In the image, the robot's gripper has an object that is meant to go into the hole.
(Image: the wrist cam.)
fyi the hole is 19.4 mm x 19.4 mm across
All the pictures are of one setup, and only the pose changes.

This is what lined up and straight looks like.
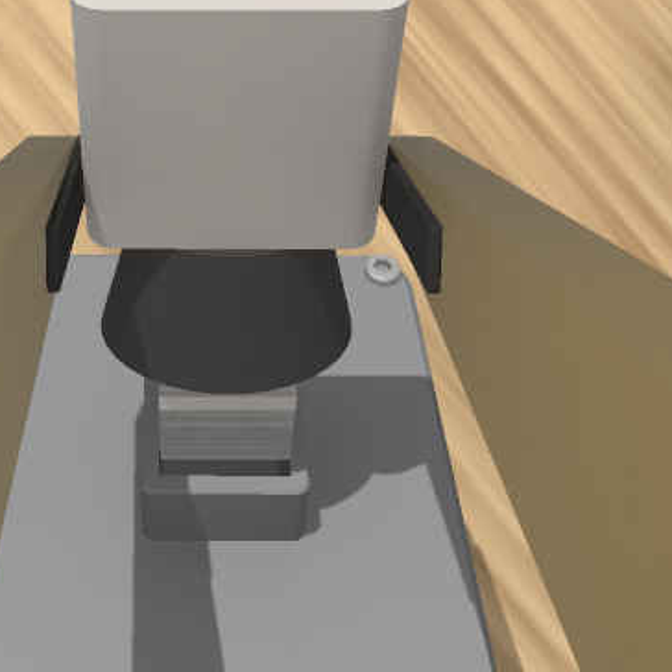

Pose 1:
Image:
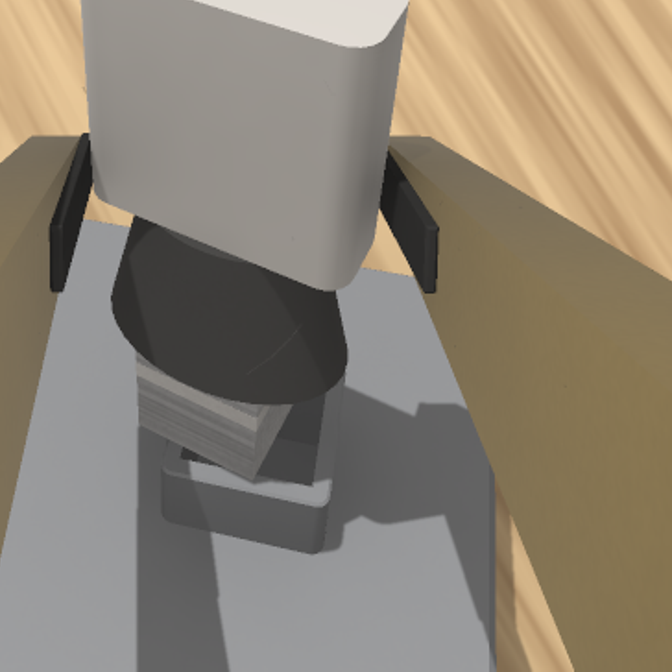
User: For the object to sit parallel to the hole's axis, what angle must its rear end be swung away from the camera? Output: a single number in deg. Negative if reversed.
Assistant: 0
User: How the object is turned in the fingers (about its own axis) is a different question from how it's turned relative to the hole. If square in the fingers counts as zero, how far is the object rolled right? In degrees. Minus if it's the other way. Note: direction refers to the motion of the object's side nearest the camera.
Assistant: -29
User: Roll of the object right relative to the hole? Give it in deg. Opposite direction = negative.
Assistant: -16

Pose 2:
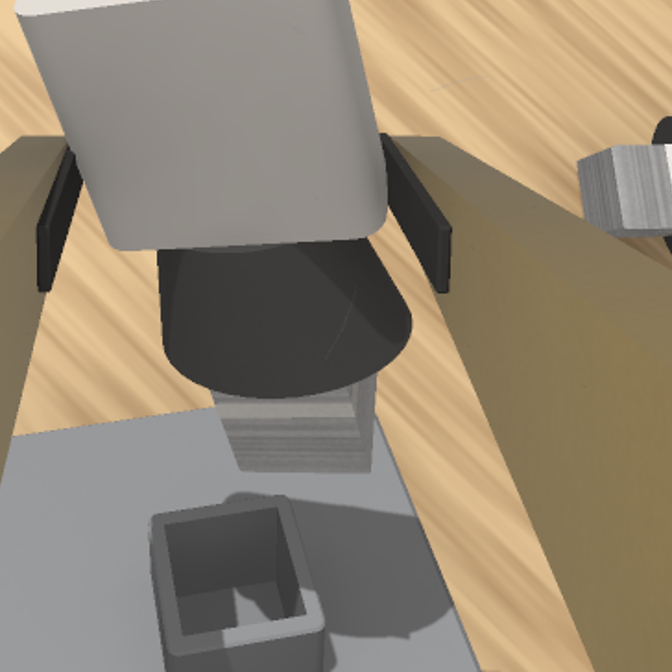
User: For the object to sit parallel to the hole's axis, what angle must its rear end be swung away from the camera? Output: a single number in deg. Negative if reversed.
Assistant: 4
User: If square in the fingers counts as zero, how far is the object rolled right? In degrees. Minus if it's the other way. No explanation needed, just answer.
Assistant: -12
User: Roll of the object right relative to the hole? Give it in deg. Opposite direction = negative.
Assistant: -22
